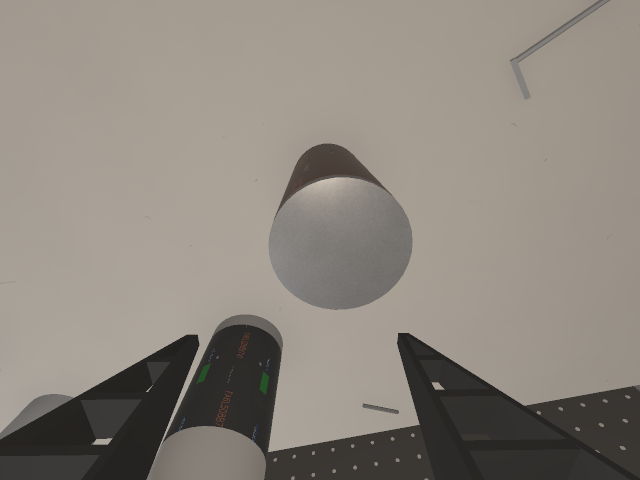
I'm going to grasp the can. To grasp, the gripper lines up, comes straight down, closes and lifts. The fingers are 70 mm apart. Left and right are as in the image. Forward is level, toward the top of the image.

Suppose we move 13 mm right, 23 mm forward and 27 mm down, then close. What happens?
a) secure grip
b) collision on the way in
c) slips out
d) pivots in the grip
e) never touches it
a
